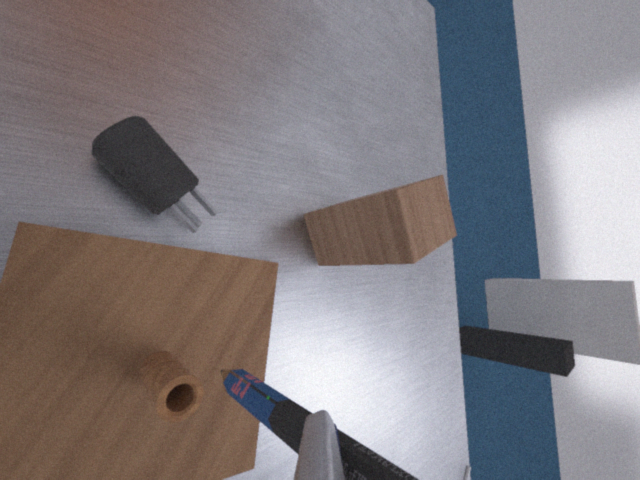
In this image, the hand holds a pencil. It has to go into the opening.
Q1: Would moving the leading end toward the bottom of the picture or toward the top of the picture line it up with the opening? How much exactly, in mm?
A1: down, 8.2 mm
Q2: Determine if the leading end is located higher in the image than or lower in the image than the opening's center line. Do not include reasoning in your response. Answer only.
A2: higher
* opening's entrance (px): (181,398)
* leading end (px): (221,370)
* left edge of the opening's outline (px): (166,402)
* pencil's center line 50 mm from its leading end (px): (300,429)
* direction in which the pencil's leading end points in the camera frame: [-0.64, 0.09, 0.77]
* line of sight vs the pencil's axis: 27.2°
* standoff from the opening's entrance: 5.6 mm
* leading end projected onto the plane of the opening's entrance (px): (216,366)
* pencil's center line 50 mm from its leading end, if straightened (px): (300,429)
